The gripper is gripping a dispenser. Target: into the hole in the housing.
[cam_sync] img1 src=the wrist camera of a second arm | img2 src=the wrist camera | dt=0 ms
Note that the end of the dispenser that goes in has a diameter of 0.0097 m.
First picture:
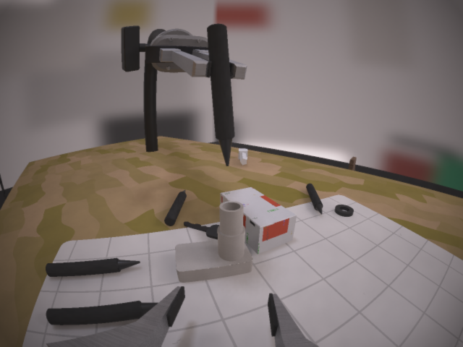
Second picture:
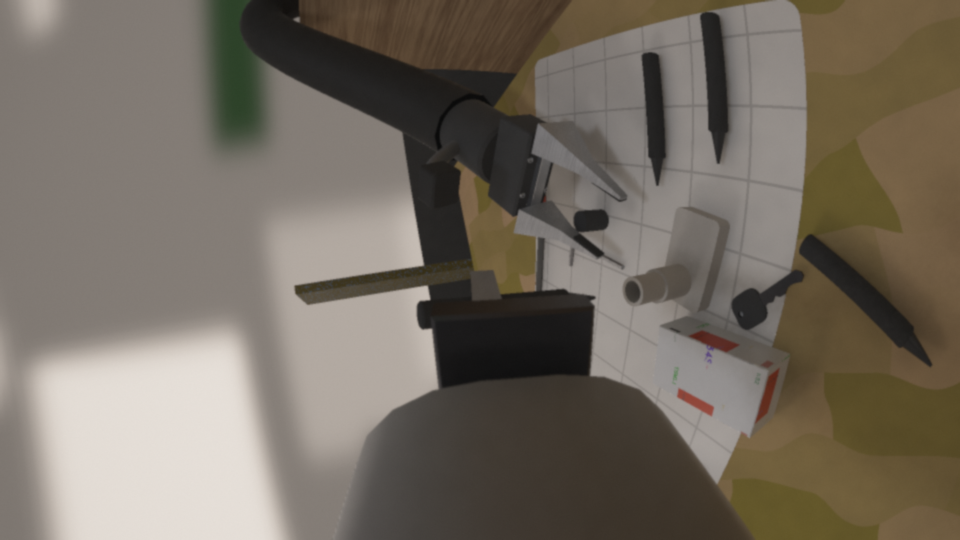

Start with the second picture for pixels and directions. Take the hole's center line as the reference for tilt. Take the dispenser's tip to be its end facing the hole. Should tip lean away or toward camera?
toward
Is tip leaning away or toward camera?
away
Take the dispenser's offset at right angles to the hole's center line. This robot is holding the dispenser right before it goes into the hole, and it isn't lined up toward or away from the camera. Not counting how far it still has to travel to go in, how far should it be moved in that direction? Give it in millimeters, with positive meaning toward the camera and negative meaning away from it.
-2 mm
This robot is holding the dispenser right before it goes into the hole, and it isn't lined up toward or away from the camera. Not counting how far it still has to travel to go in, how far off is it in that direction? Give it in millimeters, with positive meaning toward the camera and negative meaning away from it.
+2 mm
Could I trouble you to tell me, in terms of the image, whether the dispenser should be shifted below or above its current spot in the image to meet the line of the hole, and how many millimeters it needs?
Below, 2 mm
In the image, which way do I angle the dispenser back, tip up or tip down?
Tip up
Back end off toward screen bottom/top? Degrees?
Toward screen top, 5°
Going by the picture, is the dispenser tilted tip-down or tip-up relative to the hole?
tip-down
